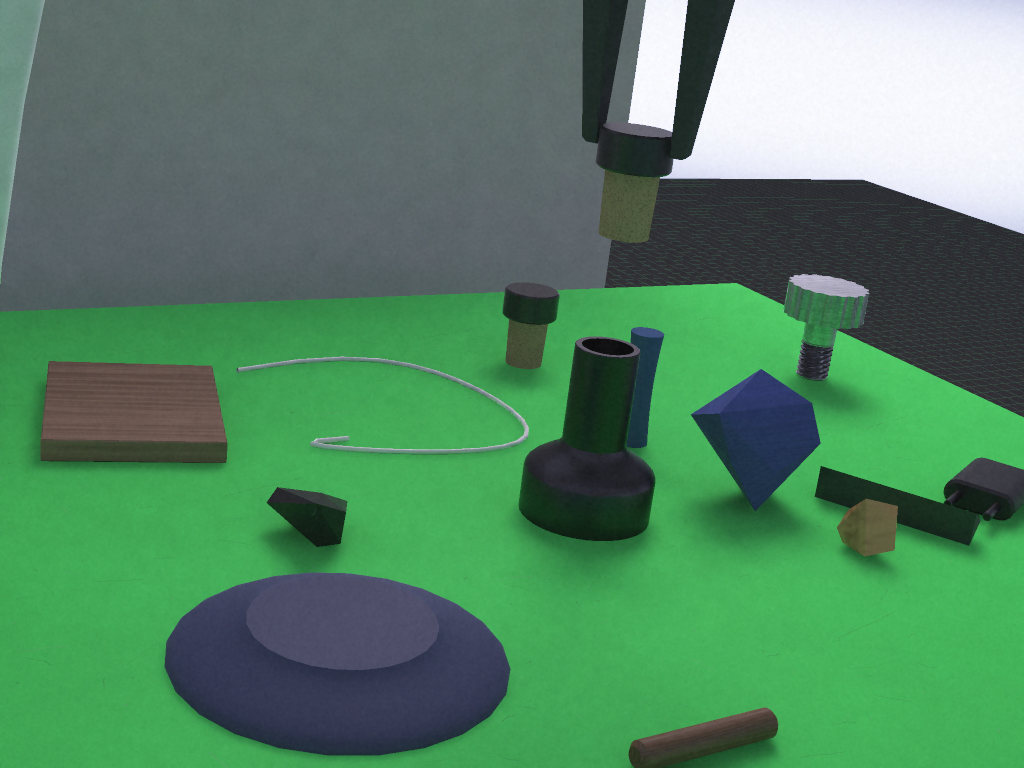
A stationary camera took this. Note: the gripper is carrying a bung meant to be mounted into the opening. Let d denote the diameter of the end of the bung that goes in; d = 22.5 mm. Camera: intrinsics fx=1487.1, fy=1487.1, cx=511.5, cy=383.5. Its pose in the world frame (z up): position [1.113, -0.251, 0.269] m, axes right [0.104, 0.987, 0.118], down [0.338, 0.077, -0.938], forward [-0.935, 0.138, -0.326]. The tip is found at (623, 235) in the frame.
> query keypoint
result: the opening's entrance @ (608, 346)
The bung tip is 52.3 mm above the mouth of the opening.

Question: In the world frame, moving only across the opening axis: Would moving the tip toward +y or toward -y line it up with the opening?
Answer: +y

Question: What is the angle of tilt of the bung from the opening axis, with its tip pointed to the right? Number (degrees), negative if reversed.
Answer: 0

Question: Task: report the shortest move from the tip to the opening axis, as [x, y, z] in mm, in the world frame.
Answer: [-12.1, 3.0, 0.0]

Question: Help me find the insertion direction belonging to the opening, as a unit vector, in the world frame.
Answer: [0.00, 0.00, -1.00]

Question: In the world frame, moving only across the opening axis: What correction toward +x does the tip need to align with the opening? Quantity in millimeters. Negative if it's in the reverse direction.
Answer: -12.1

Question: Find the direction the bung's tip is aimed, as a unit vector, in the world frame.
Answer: [0.00, 0.00, -1.00]

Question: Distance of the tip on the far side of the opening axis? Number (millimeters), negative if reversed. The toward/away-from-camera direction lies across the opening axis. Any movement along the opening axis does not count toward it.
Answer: -12.4

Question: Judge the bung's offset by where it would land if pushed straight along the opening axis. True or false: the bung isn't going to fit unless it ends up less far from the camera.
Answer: False
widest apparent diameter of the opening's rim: 53 px
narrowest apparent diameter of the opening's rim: 15 px
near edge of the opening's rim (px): (606, 354)
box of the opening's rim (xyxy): [581, 338, 634, 355]
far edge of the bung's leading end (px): (624, 230)
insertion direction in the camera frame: [-0.12, 0.94, 0.33]
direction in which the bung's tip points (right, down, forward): [-0.12, 0.94, 0.33]
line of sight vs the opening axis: 73 deg
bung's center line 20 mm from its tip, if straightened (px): (630, 188)
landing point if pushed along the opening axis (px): (605, 354)
